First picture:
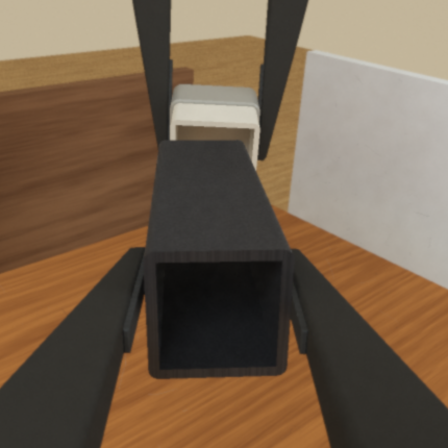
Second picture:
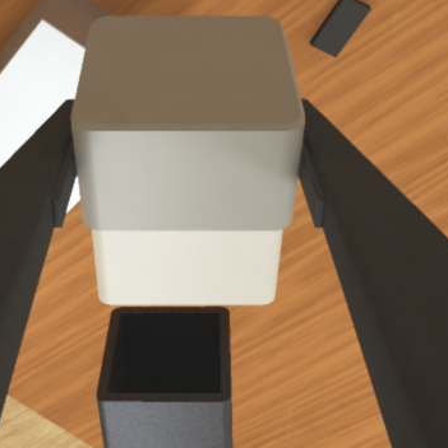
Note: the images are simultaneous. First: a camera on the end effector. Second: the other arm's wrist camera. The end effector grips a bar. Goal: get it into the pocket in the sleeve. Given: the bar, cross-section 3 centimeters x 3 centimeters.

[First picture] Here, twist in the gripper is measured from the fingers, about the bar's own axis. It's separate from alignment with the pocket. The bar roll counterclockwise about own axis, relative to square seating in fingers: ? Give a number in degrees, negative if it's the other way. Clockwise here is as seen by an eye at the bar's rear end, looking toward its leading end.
0

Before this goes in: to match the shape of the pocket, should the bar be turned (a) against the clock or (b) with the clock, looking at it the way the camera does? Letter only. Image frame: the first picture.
b

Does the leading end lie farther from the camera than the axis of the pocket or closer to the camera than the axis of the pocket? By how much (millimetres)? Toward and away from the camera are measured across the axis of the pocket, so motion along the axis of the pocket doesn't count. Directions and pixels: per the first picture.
Closer, 6.2 mm

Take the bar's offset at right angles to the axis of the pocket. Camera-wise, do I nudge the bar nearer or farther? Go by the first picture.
farther

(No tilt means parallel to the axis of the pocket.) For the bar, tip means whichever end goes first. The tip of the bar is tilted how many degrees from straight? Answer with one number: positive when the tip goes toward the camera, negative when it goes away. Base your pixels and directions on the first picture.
-8°

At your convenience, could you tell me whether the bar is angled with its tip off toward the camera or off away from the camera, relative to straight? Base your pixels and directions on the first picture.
Away
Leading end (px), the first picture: (201, 181)
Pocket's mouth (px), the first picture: (213, 163)
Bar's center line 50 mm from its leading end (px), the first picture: (208, 232)
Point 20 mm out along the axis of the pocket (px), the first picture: (213, 184)
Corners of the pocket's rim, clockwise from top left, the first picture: (175, 124), (254, 128), (248, 199), (174, 196)
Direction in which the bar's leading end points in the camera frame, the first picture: [-0.06, -0.40, 0.92]
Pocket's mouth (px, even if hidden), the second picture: (186, 239)
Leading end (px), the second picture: (167, 350)
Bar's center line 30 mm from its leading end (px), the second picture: (173, 436)
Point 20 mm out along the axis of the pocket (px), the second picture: (185, 300)
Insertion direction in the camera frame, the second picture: [0.00, -0.80, -0.60]
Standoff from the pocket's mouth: 30.8 mm
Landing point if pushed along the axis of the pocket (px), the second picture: (165, 260)
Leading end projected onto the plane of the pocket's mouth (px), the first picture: (203, 149)

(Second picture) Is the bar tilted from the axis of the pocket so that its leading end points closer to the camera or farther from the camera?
Farther

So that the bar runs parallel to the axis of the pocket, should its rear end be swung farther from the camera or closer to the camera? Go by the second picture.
Farther

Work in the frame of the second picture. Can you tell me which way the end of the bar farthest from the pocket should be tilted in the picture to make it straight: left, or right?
Left

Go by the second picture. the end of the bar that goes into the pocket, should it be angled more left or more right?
right
